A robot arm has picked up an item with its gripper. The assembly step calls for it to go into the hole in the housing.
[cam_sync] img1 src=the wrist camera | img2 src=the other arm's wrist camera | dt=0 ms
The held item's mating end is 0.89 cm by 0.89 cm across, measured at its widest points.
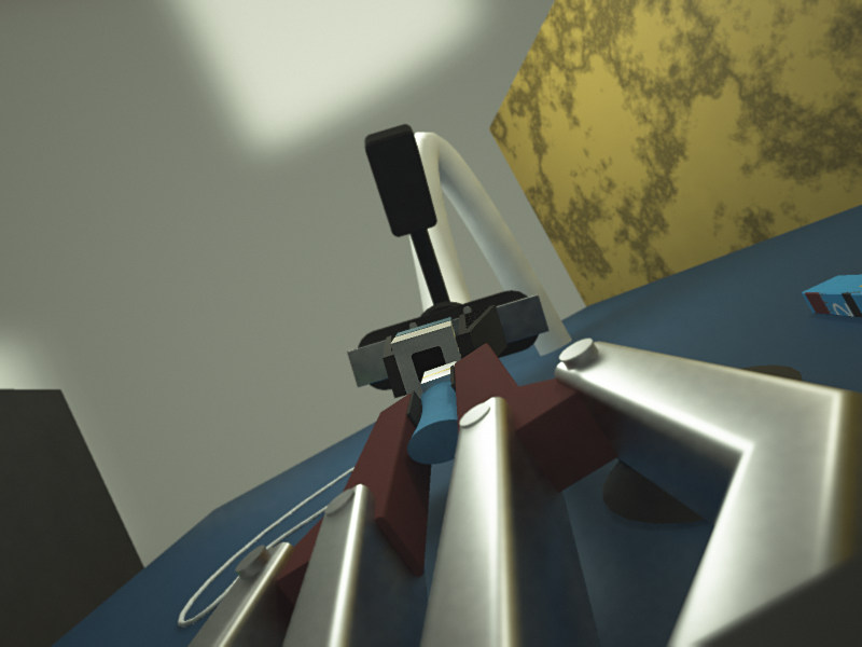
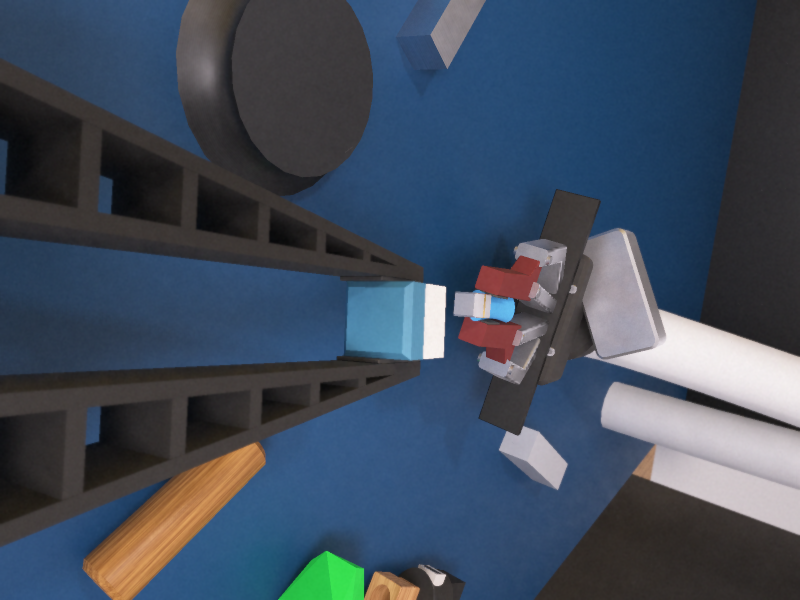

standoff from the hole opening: 37 mm

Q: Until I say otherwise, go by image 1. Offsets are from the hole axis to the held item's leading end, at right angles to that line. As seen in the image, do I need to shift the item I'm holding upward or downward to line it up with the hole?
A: downward

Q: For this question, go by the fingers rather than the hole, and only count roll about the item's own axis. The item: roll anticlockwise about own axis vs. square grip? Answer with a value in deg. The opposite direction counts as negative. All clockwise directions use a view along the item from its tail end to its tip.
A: -14
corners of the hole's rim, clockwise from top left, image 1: (410, 354), (440, 345), (448, 374), (419, 383)
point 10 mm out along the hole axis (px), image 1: (428, 371)

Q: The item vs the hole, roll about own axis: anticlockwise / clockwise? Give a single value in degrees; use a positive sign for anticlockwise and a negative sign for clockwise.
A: 3
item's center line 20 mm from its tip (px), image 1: (444, 402)
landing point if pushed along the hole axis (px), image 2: (420, 299)
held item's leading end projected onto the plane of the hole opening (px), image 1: (446, 352)
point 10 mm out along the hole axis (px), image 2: (426, 321)
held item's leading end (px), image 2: (464, 304)
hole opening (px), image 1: (429, 364)

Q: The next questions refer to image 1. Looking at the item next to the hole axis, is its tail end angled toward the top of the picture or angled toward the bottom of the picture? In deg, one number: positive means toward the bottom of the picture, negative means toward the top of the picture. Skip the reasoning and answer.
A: -2

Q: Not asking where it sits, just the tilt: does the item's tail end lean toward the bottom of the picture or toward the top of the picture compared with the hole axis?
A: up
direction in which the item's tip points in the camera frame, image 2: [-0.49, -0.04, -0.87]
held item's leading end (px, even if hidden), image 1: (445, 381)
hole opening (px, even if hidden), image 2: (413, 320)

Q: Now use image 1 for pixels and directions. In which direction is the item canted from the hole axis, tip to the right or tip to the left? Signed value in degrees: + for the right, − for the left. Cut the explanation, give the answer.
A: 1
